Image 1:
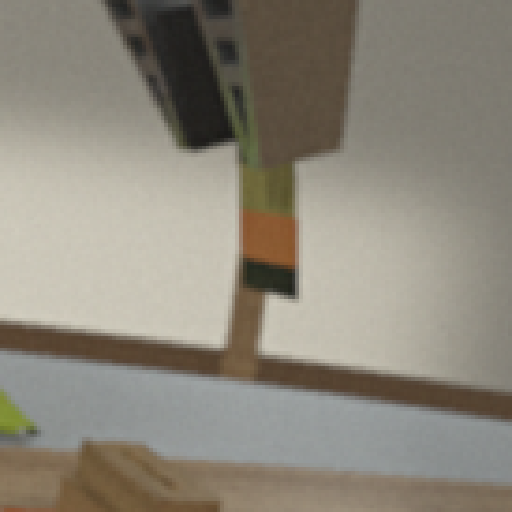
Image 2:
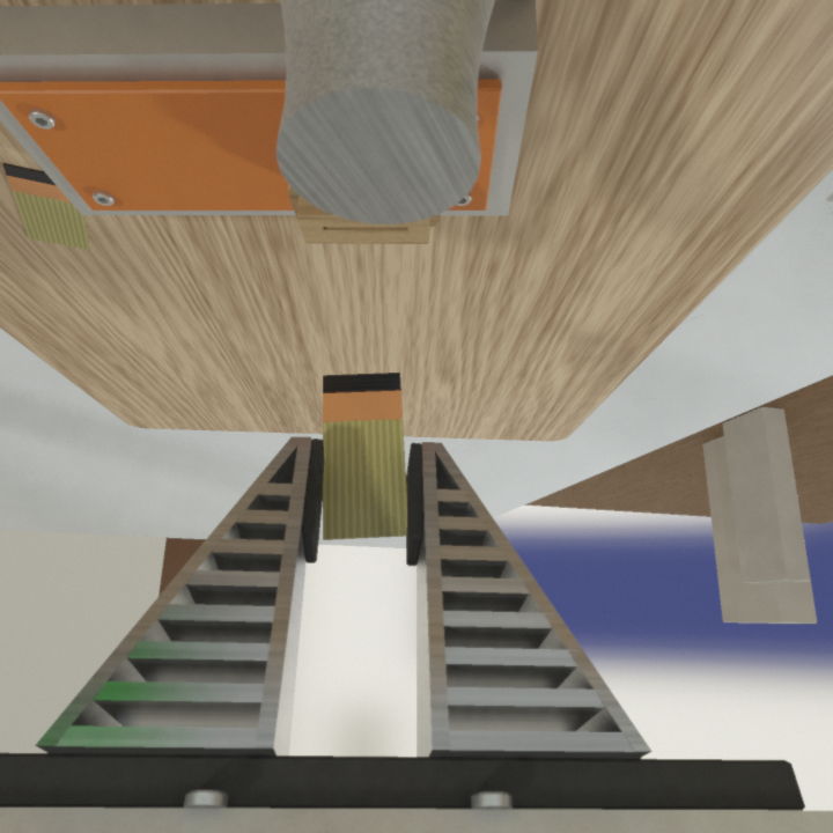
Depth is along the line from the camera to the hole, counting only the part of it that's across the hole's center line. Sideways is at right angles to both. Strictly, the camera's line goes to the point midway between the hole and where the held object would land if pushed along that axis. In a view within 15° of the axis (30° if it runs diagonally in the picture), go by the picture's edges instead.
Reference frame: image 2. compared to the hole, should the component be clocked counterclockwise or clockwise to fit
counterclockwise
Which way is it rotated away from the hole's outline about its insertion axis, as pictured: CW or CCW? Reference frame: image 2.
CW
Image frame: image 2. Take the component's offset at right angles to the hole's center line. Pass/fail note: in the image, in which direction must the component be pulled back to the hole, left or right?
Left
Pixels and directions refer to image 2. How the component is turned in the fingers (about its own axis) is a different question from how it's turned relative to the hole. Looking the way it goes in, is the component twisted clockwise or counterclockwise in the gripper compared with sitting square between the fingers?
It's twisted counterclockwise in the gripper.
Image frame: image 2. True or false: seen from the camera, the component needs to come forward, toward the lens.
True
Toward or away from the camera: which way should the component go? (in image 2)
Toward the camera
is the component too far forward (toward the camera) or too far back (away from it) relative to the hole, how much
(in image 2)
too far back, 13 mm
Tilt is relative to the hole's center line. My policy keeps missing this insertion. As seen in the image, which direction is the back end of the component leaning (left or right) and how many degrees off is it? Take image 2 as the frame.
Right, 4 degrees
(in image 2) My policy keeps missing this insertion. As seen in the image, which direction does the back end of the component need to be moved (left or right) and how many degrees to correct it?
Left, 4 degrees
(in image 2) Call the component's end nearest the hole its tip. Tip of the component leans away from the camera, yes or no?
Yes
